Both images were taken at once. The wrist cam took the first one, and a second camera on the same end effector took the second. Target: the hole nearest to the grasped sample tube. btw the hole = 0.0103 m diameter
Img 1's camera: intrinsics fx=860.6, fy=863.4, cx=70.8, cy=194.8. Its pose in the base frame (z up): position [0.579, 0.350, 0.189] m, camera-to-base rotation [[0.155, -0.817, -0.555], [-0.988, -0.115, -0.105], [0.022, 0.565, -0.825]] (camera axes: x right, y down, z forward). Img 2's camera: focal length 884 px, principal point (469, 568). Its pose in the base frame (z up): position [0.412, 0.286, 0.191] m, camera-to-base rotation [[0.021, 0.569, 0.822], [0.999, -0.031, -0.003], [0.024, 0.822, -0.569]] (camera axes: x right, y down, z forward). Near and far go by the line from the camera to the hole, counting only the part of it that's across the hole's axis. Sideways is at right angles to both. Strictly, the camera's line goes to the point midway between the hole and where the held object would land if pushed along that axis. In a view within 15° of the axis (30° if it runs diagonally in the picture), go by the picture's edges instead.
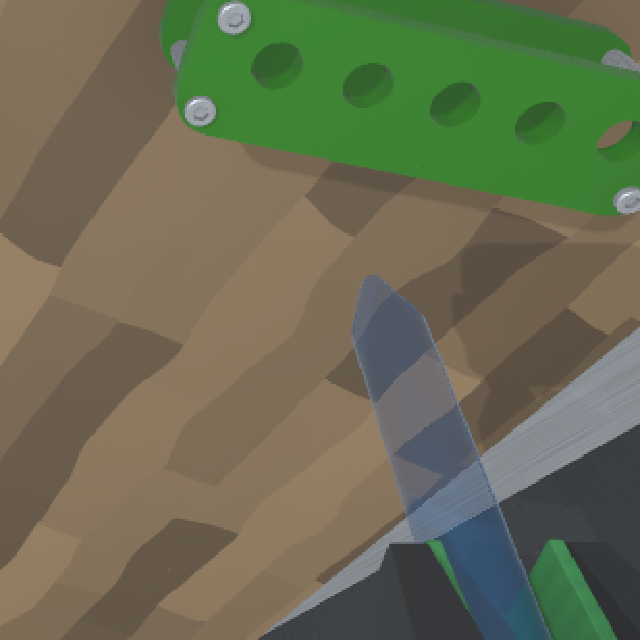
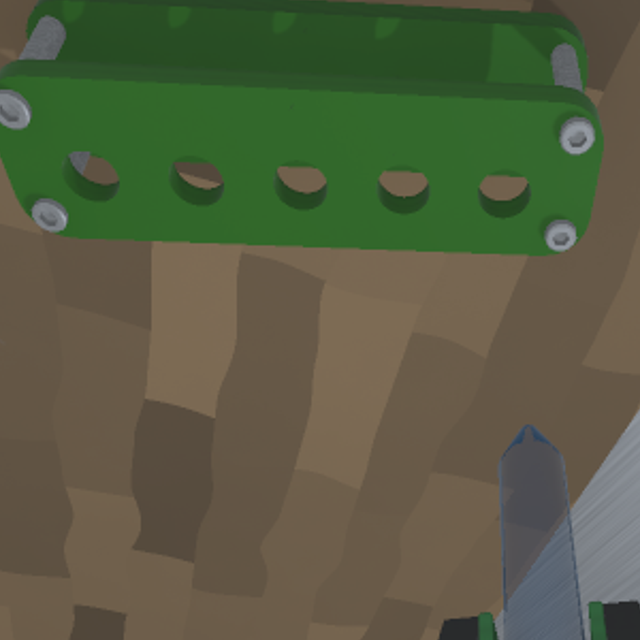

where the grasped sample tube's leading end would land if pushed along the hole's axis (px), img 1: (271, 72)
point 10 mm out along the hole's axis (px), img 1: (289, 89)
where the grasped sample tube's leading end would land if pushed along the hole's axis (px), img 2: (508, 187)
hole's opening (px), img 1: (277, 66)
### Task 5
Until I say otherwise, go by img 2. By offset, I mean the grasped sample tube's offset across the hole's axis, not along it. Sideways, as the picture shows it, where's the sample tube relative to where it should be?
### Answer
Too far right
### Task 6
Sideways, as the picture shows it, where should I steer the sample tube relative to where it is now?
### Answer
Further left
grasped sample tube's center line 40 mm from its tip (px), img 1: (473, 573)
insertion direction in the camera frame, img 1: [-0.02, -0.56, 0.82]
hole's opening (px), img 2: (504, 194)
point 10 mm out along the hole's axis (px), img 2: (506, 225)
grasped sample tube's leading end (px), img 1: (371, 280)
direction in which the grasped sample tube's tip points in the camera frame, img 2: [0.00, -0.72, 0.69]
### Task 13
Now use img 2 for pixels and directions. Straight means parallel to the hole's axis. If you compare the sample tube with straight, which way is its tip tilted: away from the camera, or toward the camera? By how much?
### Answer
Away from the camera, 9.2 degrees
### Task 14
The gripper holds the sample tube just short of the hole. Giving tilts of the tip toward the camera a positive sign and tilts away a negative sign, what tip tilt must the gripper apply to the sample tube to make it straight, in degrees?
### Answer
+9.2°
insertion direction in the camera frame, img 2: [-0.02, -0.82, 0.57]
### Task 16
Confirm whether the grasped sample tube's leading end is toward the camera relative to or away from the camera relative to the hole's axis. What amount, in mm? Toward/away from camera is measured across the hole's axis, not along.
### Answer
toward, 1.5 mm
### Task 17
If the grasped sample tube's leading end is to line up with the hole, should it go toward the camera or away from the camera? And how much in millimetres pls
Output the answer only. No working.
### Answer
away, 1.5 mm
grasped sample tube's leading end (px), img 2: (528, 430)
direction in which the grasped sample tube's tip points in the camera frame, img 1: [-0.02, -0.69, 0.72]
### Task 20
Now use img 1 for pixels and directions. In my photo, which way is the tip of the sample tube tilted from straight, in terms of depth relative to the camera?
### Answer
Toward the camera
